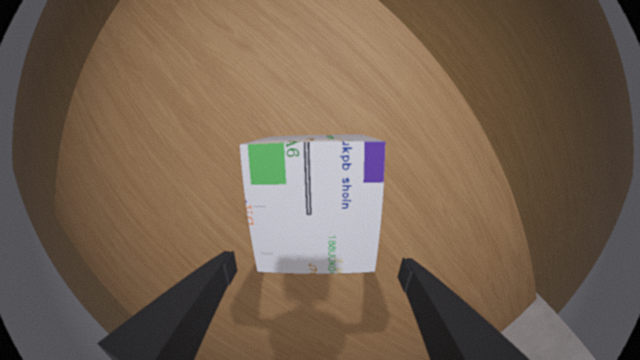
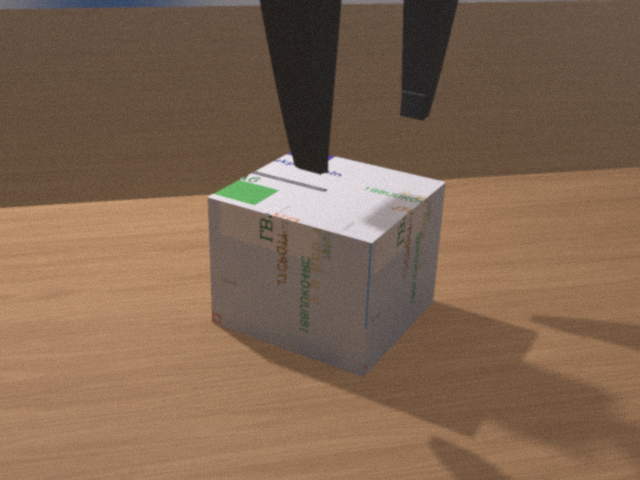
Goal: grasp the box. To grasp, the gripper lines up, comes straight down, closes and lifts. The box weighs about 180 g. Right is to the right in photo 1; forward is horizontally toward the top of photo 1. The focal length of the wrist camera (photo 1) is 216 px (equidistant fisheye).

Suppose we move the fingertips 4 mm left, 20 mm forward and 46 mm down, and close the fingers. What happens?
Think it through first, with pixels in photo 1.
Open fingertips: (249, 203) and (380, 208)
Their height above the table: 63 mm
Way in: clear.
The fingers overlap it by 15 mm from their tips.
Width at the pads: 92 mm
Once gripped, the pads press on it head-on.
Weight: about 180 g
Center of mass: (315, 196), 1 mm horizontally from the middle of where it's gripped
The pads can hold that.
Answer: It's held firmly, and lifts cleanly.
